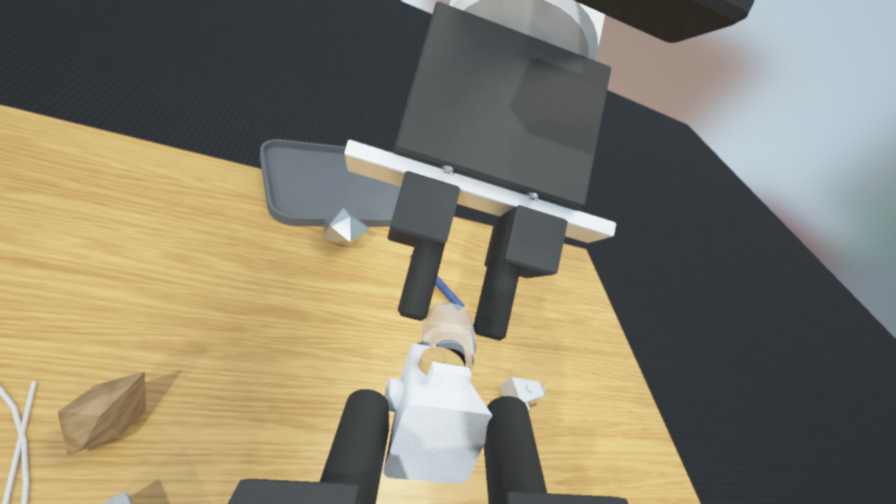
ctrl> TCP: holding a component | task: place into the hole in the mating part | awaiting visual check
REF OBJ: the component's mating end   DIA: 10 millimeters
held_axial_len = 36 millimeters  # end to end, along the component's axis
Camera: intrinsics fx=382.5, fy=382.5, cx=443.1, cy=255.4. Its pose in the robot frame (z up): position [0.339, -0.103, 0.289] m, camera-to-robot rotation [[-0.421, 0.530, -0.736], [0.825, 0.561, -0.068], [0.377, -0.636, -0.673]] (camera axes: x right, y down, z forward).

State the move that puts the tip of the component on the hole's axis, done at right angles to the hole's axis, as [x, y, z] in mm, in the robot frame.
[-2.5, 10.5, -3.0]
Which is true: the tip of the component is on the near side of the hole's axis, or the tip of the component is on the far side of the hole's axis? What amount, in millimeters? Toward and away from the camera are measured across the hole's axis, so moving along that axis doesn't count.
7.3 mm to the near side
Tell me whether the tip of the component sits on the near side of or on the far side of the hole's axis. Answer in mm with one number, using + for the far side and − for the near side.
-7.3
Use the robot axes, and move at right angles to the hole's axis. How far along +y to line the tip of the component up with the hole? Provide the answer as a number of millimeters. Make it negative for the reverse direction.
10.5
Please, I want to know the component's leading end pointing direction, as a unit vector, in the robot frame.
[-0.81, -0.40, -0.42]
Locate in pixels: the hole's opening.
[449, 362]
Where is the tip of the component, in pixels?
[423, 353]
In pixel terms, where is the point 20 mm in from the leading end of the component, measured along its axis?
[430, 398]
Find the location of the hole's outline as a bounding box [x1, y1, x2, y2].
[432, 348, 465, 375]
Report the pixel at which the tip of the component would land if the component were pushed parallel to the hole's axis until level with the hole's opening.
[423, 345]
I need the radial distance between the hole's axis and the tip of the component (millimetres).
11.2
